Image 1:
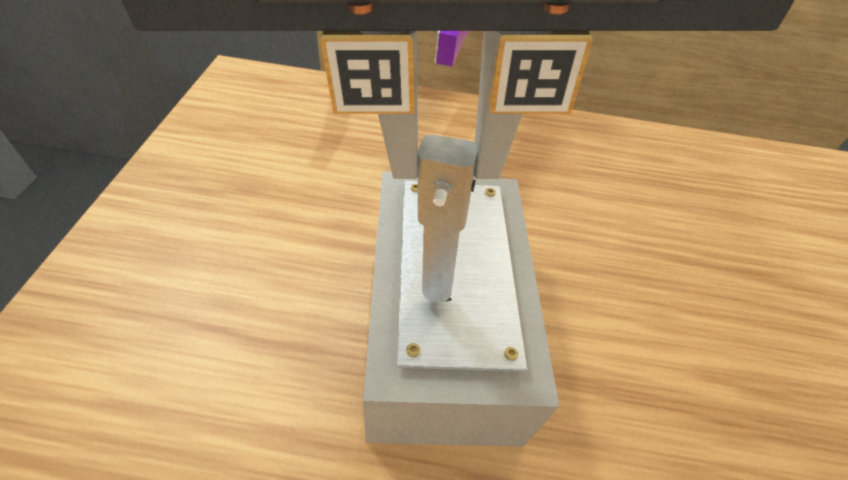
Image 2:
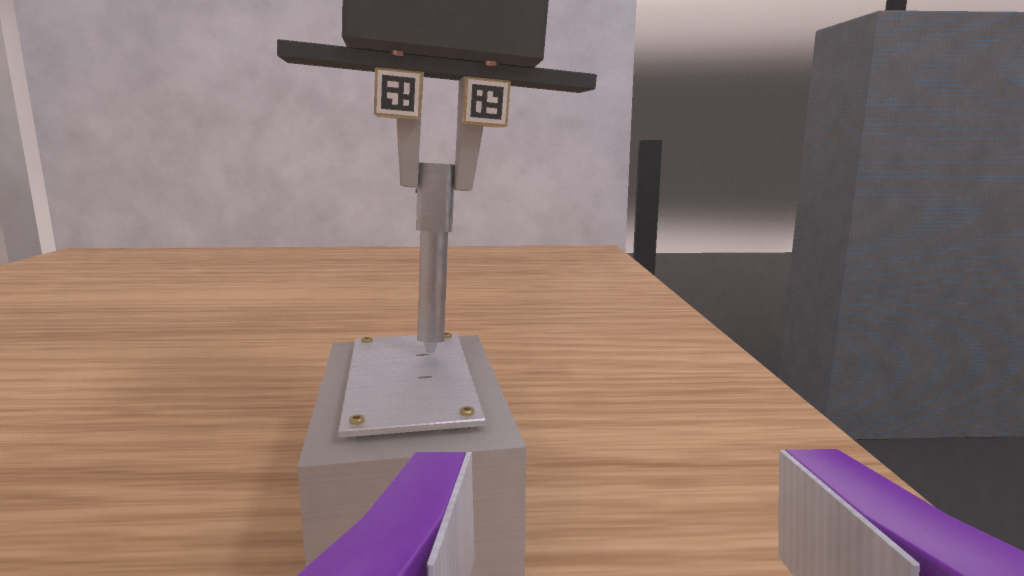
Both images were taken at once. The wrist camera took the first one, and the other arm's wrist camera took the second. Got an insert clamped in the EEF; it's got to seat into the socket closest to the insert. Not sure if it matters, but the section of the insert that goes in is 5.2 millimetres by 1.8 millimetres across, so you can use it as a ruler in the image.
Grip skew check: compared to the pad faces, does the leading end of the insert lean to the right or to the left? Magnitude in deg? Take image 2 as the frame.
right, 1 deg
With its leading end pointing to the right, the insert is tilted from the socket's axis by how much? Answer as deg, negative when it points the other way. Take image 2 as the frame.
-4
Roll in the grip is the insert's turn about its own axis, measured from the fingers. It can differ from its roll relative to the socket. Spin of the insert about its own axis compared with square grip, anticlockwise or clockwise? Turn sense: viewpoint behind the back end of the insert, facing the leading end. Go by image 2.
clockwise
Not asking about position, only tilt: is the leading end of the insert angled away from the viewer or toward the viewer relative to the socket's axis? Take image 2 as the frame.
toward
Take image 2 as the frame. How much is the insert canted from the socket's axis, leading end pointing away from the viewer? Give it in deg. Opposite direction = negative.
-4
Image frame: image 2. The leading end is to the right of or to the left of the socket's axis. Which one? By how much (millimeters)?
right, 4 mm
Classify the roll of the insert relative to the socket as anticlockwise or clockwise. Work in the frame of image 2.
clockwise
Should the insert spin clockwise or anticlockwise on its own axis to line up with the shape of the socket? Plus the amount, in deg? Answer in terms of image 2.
anticlockwise, 13 deg
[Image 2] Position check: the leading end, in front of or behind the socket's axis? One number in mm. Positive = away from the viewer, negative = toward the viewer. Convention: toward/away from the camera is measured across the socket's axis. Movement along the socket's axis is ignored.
0
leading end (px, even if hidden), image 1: (436, 297)
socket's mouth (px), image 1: (444, 298)
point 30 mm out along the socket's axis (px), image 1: (455, 252)
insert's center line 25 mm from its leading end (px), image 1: (438, 263)
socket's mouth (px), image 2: (421, 354)
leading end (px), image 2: (430, 352)
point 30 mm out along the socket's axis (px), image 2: (419, 285)
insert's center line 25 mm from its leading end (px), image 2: (432, 294)
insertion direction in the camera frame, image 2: [0.00, 0.97, 0.24]
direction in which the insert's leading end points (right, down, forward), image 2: [-0.05, 0.99, 0.15]
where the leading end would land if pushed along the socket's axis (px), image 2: (430, 354)
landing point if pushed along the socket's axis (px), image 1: (435, 298)
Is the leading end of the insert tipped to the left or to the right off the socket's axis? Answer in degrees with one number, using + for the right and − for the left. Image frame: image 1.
3
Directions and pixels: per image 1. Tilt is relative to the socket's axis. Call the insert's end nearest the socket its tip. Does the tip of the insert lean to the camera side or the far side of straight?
It leans to the far side, by 5°.
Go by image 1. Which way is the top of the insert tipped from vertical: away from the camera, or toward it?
toward
